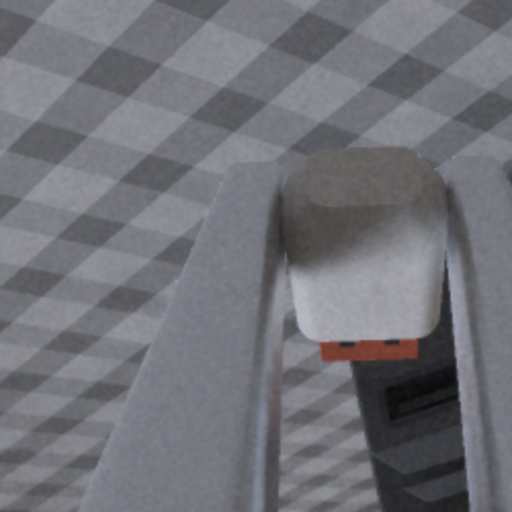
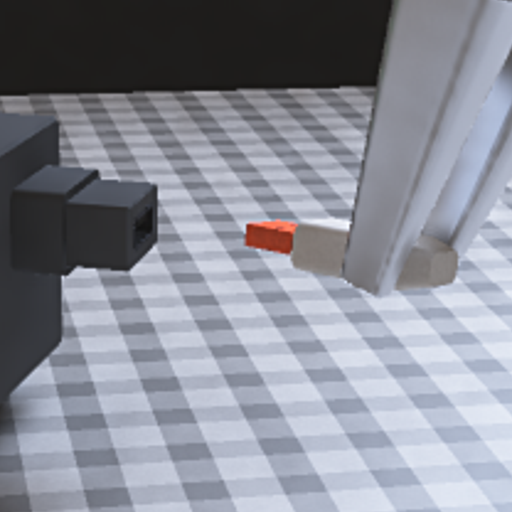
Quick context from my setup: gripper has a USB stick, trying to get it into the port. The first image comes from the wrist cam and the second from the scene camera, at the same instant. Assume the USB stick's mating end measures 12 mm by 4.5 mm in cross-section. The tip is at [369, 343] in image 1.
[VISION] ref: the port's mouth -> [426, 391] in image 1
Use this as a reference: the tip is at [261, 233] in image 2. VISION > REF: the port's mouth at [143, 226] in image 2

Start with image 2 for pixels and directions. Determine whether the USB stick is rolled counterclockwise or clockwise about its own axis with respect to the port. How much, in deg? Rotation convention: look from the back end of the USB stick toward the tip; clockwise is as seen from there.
10° clockwise

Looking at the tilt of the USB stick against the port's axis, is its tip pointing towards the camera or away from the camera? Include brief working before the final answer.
If it were straight, the USB stick would be seen about 78° from end-on
It's seen about 57° from end-on
Its back end leans 78 - 57 = 21° towards the camera, so its tip points away from the camera
Answer: away

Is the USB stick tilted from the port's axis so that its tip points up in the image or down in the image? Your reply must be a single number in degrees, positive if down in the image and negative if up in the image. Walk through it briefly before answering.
Tip at [261, 233]
30 mm back along its center line: [393, 258]
If it were straight, that would be at [412, 245]
The difference has a component of 15.0 px down in the image
At about 5.22 px/mm, that's 15.0 / 5.22 = 2.9 mm
Its back end leans asin(2.9 / 30) = 6° that way, so its tip points up in the image
Answer: -6

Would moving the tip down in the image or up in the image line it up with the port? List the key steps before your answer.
Tip at [261, 233], port at [143, 226]
Gap along the axis ≈ 24.5 mm
Pushed straight in, it lands at [142, 223]
Its miss has a component of 3.1 px up in the image
Scale that way ≈ 4.97 px/mm
Offset = 3.1 / 4.97 = 0.6 mm
Answer: down

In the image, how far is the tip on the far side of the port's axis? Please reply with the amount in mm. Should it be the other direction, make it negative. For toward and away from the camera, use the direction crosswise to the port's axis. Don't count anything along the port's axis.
-1.2
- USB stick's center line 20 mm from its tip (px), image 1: [367, 273]
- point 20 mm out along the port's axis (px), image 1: [374, 350]
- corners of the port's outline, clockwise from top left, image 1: [383, 388], [463, 360], [471, 393], [390, 421]
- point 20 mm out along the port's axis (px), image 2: [240, 234]
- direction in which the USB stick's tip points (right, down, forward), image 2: [-0.83, -0.17, 0.54]
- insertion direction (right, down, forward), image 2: [-0.98, -0.08, 0.20]
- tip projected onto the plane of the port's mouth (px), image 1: [434, 395]

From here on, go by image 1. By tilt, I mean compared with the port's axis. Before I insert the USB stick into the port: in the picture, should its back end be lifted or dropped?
Dropped
